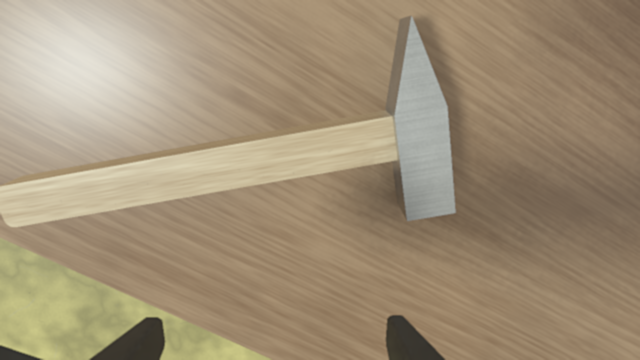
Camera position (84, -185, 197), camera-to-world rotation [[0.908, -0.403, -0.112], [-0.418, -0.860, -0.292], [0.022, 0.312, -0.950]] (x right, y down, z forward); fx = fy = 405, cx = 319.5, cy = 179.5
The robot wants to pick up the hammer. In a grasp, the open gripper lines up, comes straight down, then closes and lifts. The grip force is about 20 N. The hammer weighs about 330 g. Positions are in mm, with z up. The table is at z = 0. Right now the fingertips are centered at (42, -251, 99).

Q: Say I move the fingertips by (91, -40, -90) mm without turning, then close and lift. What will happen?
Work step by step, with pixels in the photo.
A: Open fingertips: (425, 206) and (550, 206)
Their height above the table: 9 mm
Way in: a finger hits the hammer at (427, 208).
Answer: A finger hits the hammer on the way in.

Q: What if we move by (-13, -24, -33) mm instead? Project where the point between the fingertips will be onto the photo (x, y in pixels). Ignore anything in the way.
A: (281, 332)

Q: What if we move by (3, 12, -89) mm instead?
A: (284, 188)
